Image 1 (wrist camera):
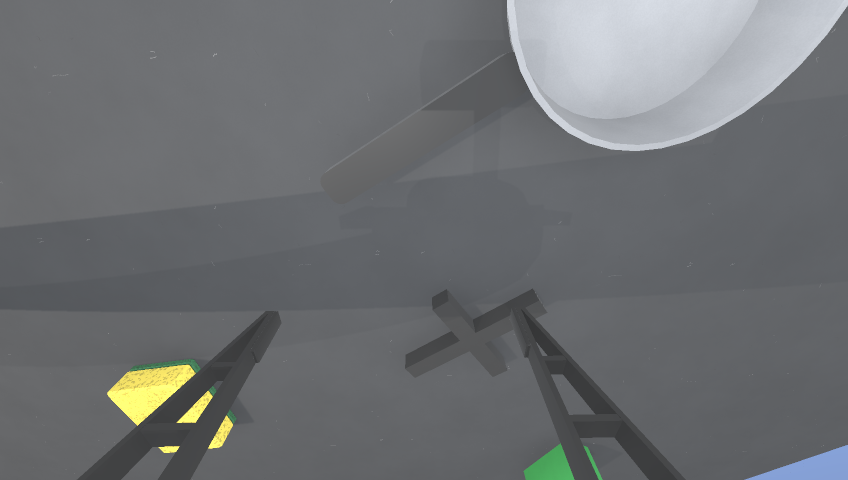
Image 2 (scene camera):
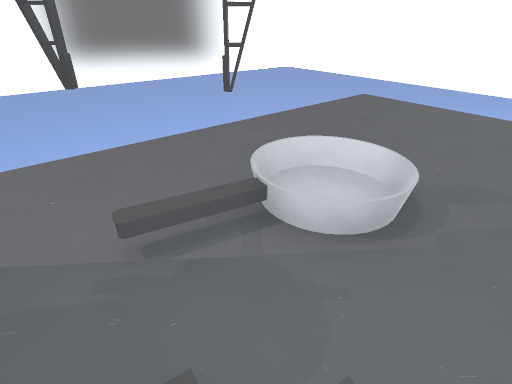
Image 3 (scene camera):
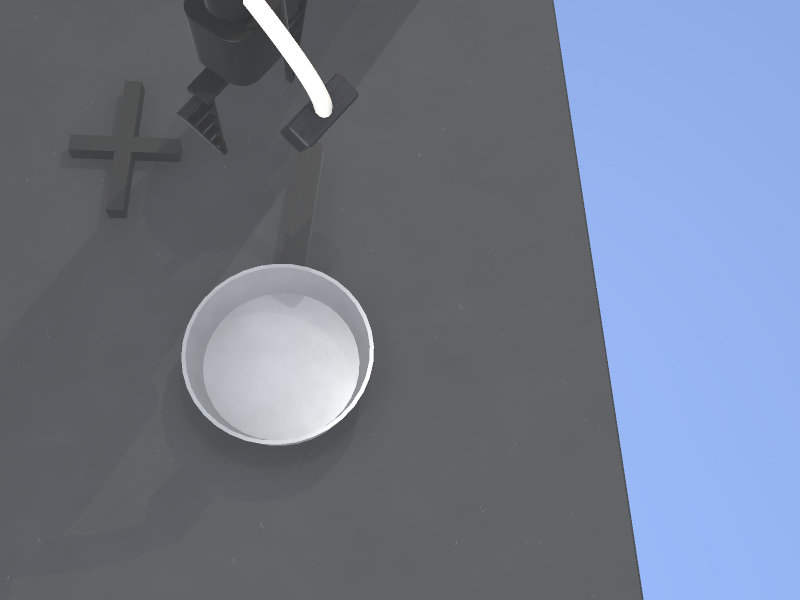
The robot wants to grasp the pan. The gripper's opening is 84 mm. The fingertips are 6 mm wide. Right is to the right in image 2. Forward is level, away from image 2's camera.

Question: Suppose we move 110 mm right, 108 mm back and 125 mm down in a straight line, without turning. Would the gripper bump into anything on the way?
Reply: No.
